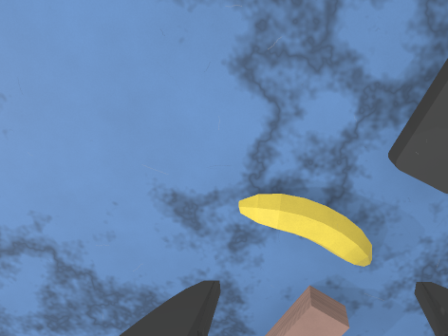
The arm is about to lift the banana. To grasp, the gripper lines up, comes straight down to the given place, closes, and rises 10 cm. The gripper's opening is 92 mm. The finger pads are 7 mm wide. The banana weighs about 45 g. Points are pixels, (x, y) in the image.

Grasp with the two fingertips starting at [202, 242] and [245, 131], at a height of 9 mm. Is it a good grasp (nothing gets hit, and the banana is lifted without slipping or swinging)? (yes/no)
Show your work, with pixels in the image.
Way in: clear.
Between the pads: nothing. They close 12 mm to the side of it.
Answer: no
